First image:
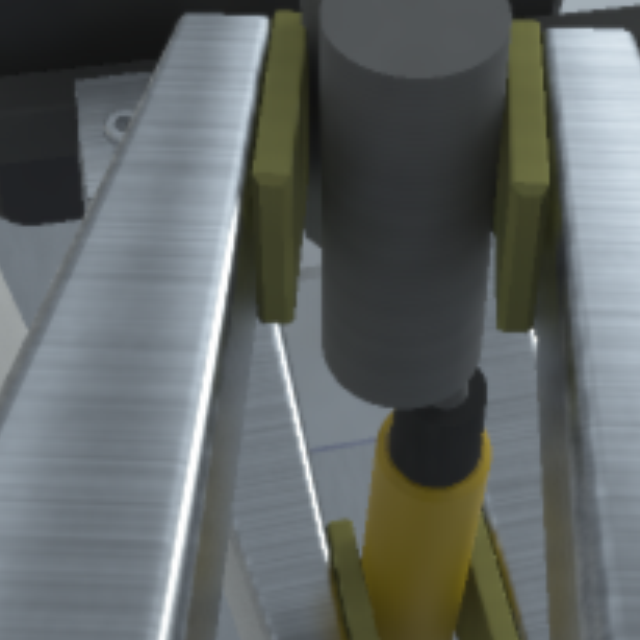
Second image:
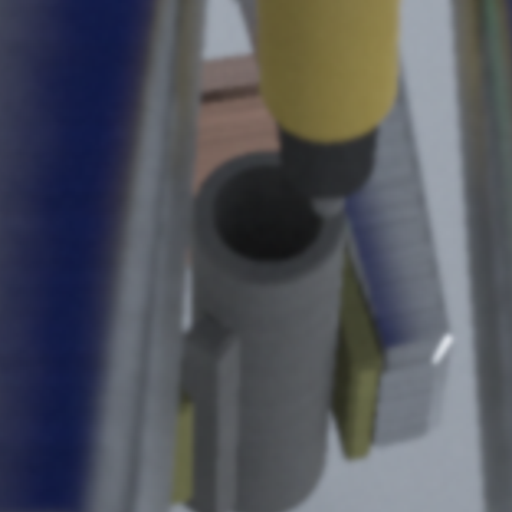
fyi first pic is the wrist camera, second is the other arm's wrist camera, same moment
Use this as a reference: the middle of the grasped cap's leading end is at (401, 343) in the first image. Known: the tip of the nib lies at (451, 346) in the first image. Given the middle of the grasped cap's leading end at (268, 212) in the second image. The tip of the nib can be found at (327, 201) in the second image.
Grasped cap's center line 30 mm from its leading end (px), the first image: (415, 24)
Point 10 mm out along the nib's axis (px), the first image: (465, 261)
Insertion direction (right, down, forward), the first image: [-0.09, 0.77, 0.63]
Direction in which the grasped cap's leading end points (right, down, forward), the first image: [-0.04, 0.80, 0.60]
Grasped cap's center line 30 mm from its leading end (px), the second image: (259, 442)
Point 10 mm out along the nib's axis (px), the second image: (326, 280)
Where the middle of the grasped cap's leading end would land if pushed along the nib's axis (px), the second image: (267, 186)
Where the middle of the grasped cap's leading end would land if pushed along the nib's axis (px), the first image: (398, 369)
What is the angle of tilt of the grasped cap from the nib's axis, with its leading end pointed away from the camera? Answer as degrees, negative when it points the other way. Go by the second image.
3.2
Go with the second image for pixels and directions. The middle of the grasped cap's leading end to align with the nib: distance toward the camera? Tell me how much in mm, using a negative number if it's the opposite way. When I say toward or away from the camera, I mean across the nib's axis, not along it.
1.3
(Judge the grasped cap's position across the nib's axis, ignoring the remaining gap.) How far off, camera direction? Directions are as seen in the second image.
1.3 mm too far from the camera.
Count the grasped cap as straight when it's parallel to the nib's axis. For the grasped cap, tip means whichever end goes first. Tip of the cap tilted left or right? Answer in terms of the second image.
Right
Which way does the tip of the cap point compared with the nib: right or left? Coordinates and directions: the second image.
Right
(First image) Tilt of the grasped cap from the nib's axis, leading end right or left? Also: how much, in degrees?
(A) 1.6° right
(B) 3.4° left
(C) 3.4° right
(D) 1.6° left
C
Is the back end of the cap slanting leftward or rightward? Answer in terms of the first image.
It slants leftward.
